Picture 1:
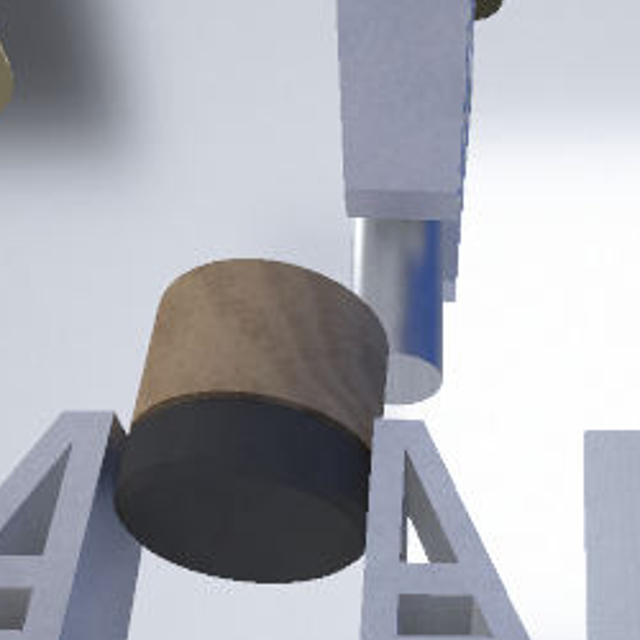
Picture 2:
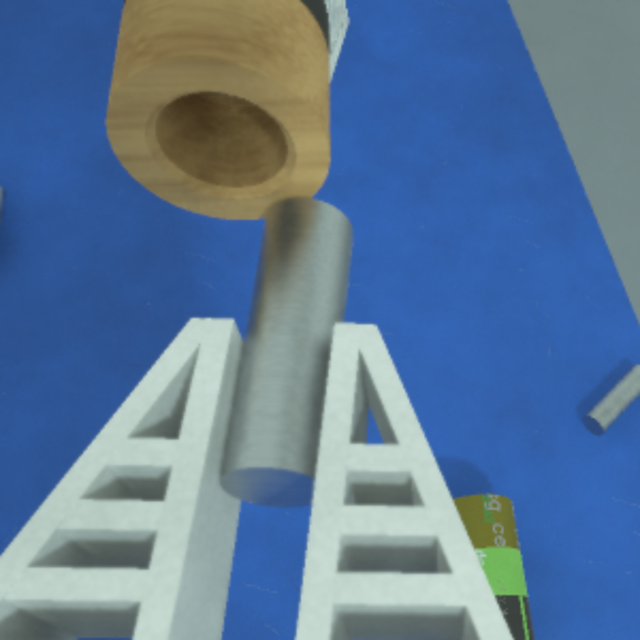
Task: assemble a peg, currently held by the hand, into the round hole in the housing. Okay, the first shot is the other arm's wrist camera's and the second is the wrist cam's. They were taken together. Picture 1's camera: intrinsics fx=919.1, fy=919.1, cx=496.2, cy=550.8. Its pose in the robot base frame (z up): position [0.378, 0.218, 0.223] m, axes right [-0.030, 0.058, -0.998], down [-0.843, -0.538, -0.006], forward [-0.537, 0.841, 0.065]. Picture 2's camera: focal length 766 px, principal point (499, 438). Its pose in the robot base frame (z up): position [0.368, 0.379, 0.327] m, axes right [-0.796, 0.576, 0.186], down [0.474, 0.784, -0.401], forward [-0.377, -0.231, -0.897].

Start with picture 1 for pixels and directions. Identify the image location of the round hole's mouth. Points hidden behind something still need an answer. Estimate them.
(275, 341)
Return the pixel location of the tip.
(394, 380)
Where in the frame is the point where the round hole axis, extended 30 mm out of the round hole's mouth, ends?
(305, 150)
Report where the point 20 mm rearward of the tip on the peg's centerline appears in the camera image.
(398, 244)
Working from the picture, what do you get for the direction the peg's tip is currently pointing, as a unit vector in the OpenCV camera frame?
[0.02, 0.93, -0.36]
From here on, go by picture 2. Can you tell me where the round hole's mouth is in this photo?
(223, 149)
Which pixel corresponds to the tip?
(309, 228)
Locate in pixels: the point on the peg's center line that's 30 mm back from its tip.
(281, 429)
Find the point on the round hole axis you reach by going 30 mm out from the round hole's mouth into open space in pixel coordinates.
(207, 371)
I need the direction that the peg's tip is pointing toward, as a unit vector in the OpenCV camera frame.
[0.00, -0.89, 0.45]
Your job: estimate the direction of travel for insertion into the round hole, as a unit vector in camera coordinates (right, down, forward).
[-0.10, -0.91, 0.41]
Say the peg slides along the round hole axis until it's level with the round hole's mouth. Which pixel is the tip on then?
(309, 219)
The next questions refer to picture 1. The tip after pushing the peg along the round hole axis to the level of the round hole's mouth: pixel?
(393, 391)
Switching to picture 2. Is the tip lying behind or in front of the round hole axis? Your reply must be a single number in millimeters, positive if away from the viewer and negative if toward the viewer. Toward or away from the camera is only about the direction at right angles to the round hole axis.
10
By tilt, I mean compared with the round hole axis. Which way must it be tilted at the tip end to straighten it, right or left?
left
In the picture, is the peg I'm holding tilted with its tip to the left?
No
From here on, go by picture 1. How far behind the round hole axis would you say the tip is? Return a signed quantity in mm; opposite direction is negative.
6
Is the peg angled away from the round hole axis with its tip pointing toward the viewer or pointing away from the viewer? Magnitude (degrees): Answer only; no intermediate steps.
Away, 5°
